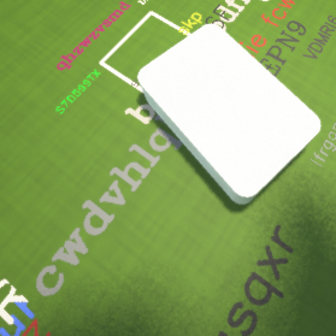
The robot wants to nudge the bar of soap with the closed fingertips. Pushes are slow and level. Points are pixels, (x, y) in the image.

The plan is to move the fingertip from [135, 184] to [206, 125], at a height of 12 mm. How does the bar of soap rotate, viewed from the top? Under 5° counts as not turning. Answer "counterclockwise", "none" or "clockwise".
none
